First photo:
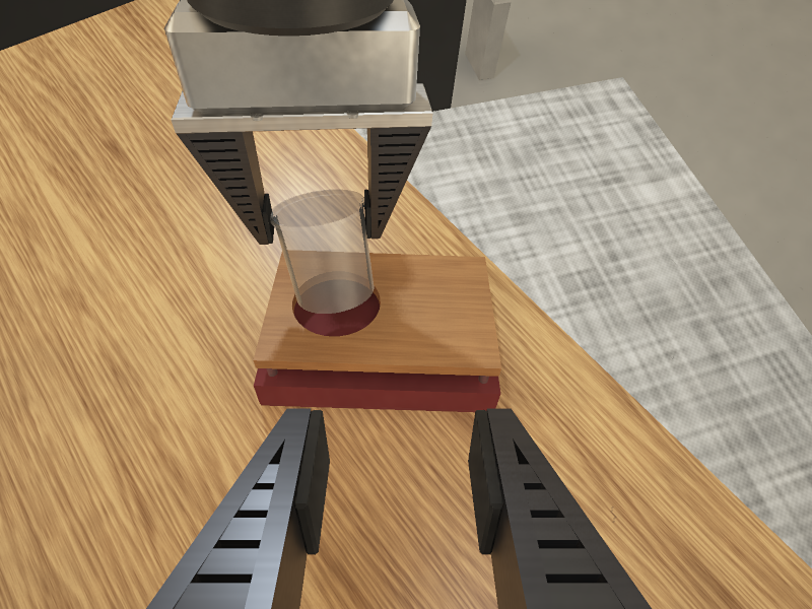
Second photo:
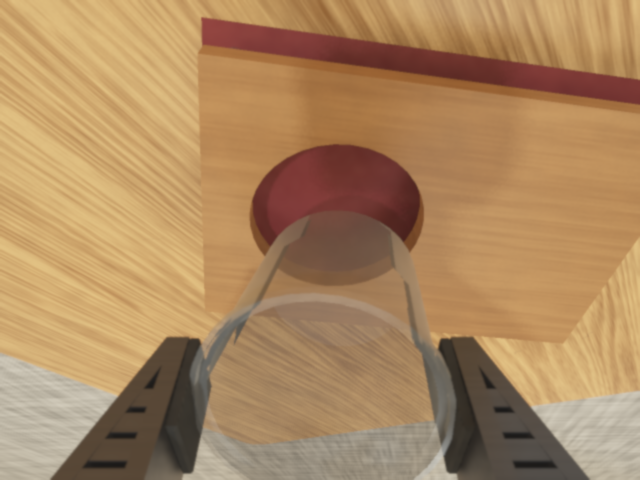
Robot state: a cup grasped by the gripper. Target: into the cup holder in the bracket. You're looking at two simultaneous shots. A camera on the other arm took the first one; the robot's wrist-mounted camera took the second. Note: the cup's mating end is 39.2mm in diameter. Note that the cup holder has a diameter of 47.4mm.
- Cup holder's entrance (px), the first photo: [336, 301]
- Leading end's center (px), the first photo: [335, 291]
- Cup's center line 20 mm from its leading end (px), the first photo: [328, 256]
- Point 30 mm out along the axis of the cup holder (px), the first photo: [332, 261]
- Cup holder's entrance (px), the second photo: [336, 223]
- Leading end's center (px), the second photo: [338, 282]
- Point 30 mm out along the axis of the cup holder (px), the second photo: [340, 303]
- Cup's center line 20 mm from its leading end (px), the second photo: [331, 325]
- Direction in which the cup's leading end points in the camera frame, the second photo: [0.11, -0.38, 0.92]
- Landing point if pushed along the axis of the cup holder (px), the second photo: [336, 244]
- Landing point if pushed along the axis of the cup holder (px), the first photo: [337, 312]
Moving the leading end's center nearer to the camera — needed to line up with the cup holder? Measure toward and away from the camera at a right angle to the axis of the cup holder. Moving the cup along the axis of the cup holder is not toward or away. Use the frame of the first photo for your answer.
No
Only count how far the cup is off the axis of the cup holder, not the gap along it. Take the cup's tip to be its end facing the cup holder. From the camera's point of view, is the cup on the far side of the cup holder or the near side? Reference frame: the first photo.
The near side
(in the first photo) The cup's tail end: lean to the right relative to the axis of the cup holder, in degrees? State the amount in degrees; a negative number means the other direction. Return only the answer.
-6
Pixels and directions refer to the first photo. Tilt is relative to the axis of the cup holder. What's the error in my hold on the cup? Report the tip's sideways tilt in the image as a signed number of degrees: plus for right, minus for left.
6°
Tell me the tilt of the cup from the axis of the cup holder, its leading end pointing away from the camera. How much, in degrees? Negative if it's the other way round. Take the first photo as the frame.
-16
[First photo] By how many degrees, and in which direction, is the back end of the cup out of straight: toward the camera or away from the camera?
16°, away from the camera
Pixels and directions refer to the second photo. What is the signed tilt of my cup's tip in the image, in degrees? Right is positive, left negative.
5°
